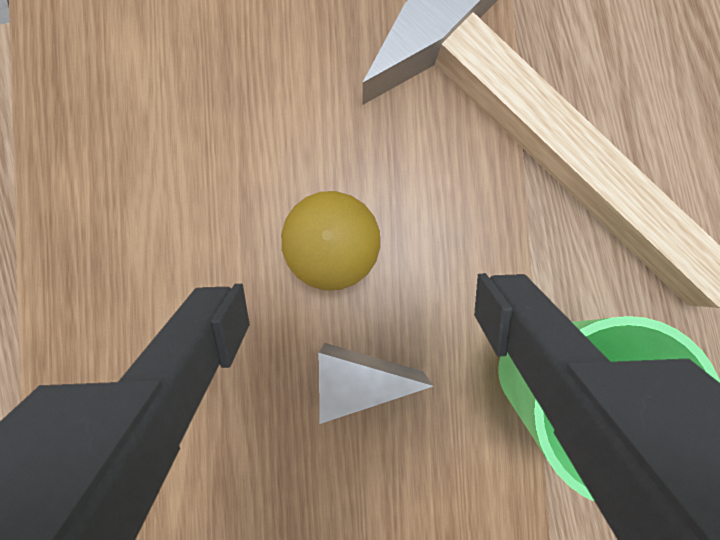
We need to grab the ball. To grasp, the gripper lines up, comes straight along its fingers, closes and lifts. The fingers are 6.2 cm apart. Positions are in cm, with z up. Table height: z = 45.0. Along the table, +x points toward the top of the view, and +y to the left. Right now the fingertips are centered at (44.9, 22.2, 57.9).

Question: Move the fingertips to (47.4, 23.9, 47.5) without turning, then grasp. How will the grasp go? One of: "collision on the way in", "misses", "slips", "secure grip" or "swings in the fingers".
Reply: secure grip

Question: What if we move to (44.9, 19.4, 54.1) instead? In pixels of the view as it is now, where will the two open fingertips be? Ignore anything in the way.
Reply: (354, 298) and (524, 291)

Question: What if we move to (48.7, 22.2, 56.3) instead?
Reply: (261, 178) and (460, 170)

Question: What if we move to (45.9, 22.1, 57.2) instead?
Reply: (256, 265) and (471, 257)

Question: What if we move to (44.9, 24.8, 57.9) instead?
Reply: (153, 304) and (381, 294)

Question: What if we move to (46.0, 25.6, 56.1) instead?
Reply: (156, 265) and (352, 257)

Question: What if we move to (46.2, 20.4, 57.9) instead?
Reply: (315, 253) and (543, 244)
